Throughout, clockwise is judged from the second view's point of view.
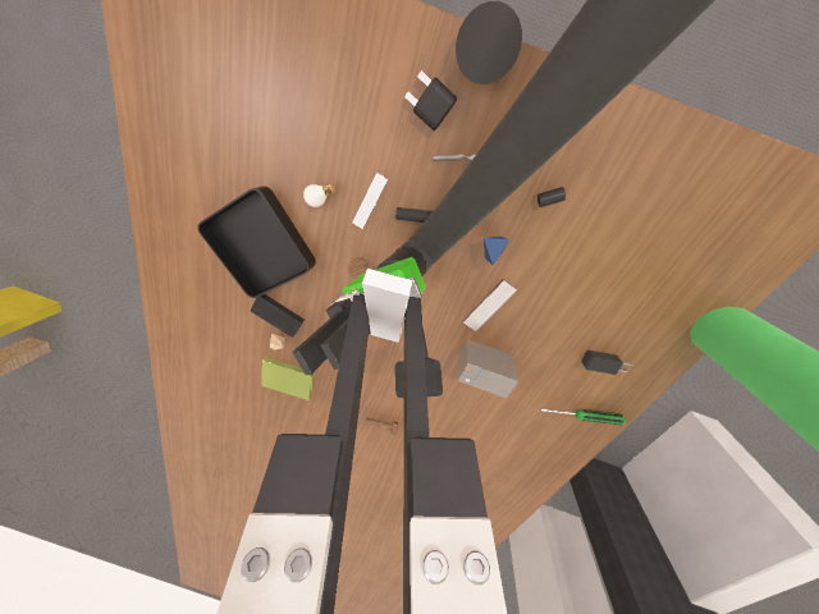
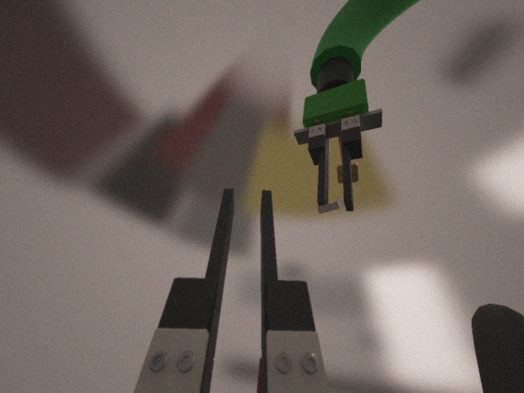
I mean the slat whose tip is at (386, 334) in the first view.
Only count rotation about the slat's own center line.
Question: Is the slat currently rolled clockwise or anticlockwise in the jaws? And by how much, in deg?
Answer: Anticlockwise, 13.3°

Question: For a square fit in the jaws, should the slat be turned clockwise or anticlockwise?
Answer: Clockwise

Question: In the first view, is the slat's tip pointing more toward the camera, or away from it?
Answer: Away
